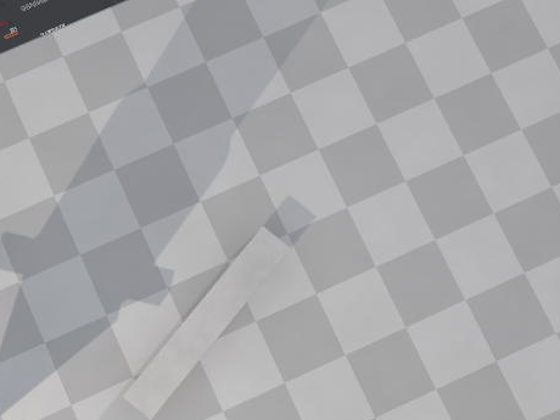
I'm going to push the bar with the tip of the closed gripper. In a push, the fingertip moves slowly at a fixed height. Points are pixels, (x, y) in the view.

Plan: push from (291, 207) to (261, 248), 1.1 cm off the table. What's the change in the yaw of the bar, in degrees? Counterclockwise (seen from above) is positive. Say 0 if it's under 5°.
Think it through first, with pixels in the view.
In the view, it goes mostly down.
The center of mass is at (207, 322).
The push's line passes through the center of mass.
Pushing down, through the center of mass, slides it with almost no turn.
Answer: 0
